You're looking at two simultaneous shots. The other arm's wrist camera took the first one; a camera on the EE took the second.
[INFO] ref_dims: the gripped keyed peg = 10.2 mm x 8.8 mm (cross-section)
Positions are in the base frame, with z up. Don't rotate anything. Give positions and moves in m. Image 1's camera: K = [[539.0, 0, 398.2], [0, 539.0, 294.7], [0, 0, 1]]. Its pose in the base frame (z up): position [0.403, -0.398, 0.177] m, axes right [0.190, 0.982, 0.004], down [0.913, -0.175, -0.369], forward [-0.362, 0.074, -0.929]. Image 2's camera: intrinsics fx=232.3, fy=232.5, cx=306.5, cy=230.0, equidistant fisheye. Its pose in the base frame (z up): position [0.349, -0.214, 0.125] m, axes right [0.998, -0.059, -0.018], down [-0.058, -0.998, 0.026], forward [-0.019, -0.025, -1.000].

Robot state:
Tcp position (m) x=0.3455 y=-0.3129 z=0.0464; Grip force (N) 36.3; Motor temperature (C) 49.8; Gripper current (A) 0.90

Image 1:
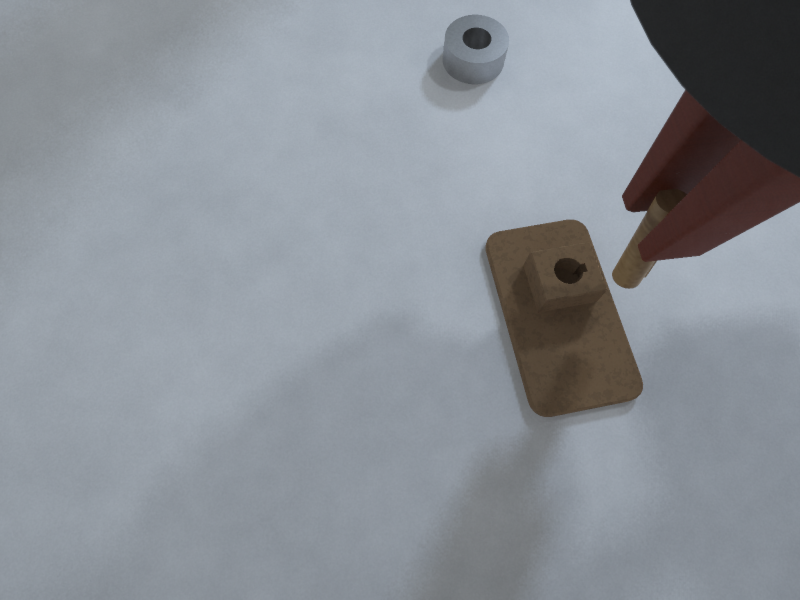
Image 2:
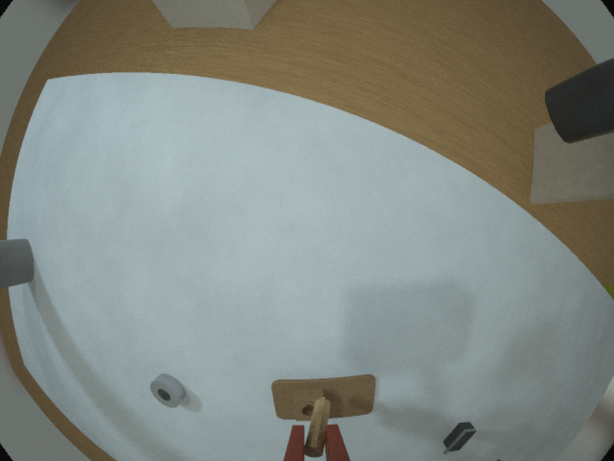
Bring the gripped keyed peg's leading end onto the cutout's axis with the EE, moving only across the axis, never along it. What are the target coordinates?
x=0.3372 y=-0.3268 z=0.0464
